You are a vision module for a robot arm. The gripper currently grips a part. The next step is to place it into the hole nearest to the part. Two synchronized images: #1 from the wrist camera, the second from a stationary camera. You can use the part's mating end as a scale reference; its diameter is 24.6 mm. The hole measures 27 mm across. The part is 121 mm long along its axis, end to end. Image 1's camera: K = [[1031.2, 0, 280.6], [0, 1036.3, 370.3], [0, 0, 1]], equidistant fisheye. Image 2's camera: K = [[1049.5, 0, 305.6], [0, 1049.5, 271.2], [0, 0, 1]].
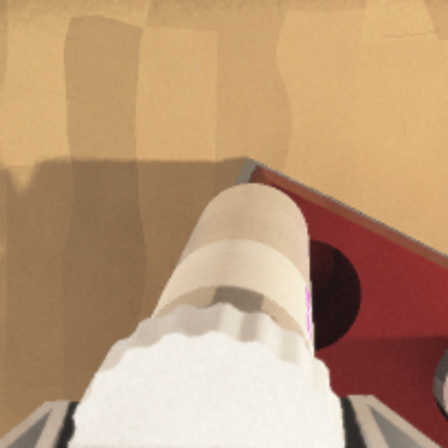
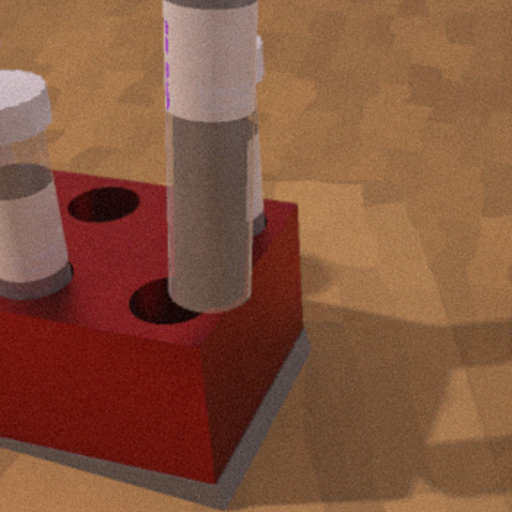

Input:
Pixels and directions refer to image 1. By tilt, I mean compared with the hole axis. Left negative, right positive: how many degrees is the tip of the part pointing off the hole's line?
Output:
5°
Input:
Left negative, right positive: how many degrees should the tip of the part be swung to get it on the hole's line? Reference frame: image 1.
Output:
-5°
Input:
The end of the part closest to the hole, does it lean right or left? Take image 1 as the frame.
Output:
It leans right.
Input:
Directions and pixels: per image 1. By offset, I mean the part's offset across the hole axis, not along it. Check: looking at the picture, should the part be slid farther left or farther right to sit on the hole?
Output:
Farther right
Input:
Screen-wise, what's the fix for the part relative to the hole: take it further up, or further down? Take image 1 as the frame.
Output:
Take it further down on the screen.
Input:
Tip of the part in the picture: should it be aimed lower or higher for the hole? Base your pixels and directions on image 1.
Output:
lower
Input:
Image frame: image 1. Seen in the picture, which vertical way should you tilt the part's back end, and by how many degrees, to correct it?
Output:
Up, 4°
